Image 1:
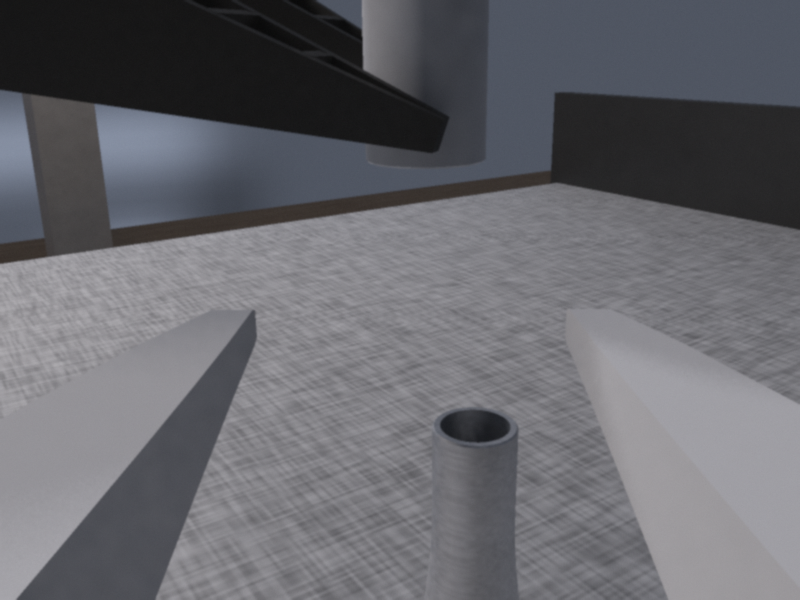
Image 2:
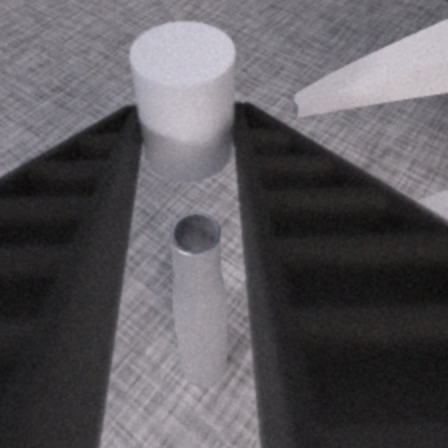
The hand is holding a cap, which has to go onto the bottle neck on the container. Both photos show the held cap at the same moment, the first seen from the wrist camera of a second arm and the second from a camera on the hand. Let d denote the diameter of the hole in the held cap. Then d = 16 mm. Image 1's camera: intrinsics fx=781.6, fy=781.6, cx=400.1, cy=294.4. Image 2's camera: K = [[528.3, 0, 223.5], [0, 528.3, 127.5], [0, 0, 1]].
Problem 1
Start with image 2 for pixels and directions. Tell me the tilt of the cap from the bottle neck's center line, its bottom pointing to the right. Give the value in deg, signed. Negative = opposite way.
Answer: 0.0

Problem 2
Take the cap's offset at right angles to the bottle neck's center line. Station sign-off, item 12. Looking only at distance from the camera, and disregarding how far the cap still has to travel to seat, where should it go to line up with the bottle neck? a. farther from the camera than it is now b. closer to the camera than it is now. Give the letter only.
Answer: a
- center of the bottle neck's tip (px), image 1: (475, 425)
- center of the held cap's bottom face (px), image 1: (425, 160)
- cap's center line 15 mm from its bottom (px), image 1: (425, 63)
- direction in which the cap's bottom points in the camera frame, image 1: [0.01, 0.95, 0.31]
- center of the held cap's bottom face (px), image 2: (189, 148)
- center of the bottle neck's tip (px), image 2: (195, 232)
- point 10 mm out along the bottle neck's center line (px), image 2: (193, 212)
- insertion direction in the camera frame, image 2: [0.00, 0.70, 0.72]
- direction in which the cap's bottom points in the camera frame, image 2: [0.00, 0.70, 0.72]
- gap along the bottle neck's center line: 47.0 mm
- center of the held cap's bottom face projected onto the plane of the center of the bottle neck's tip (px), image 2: (196, 258)
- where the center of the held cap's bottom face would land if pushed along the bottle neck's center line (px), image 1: (426, 420)

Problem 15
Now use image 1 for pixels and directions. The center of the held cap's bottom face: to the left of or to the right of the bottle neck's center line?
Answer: left

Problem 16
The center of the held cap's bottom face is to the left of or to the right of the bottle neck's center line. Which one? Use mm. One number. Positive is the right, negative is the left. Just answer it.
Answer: -8.8
